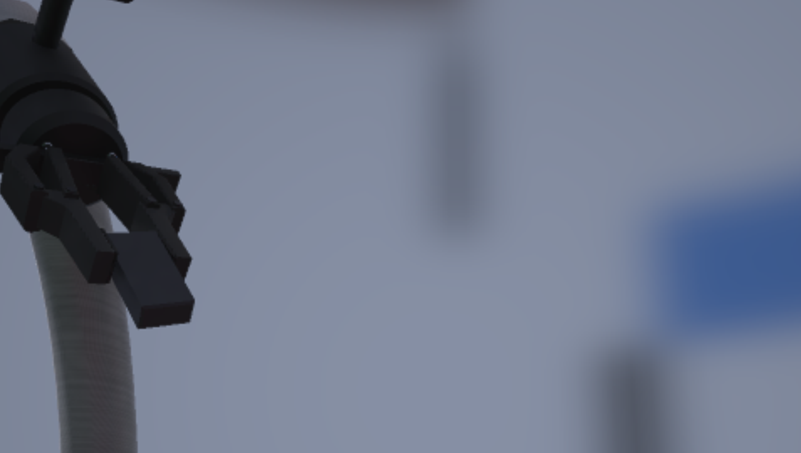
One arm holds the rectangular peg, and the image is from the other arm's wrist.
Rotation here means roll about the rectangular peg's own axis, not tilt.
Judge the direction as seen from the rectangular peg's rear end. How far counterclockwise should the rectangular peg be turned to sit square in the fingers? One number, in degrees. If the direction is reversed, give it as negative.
10
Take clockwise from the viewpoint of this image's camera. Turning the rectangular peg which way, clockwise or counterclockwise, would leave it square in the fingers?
clockwise
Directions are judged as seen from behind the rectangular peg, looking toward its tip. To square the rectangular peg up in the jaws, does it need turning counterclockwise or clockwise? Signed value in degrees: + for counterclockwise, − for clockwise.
10
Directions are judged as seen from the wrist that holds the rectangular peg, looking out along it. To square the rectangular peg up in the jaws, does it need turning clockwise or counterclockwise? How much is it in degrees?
counterclockwise, 10°
